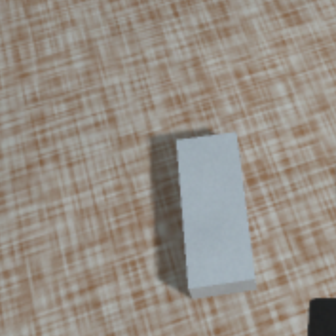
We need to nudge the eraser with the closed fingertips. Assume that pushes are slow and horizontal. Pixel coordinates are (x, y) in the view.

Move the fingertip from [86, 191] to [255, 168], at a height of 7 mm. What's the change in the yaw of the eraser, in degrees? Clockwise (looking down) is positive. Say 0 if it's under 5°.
56
